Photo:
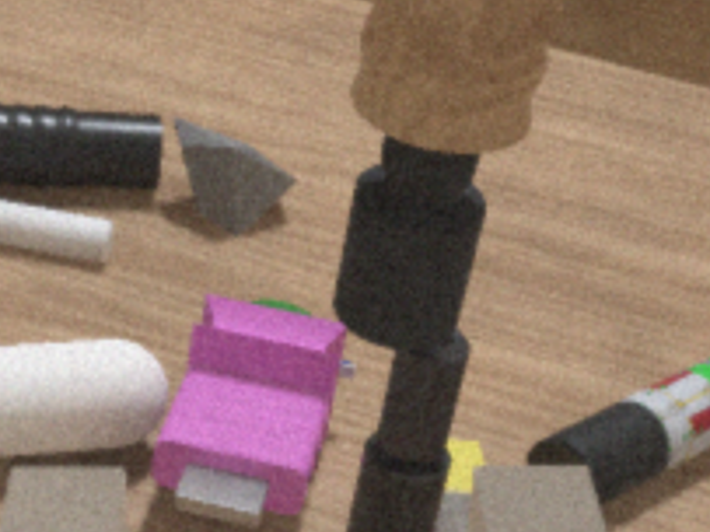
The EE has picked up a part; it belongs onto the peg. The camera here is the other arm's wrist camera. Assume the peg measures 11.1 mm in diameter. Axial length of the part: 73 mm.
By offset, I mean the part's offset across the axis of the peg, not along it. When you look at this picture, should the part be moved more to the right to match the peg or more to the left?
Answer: right
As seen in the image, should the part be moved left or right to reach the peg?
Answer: Right
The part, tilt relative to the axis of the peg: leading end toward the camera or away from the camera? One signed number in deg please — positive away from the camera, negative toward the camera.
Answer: +4
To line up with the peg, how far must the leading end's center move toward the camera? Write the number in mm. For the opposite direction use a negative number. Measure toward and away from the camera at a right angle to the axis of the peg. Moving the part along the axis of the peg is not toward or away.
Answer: +1.2
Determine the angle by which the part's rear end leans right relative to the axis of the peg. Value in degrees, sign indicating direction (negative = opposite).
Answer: 0
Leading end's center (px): (394, 312)
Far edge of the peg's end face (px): (439, 318)
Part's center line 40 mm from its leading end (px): (448, 72)
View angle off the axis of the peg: 58°
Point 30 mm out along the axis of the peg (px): (479, 149)
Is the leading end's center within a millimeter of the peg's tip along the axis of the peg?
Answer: Yes
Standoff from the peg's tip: 0.7 mm
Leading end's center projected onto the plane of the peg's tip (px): (394, 317)
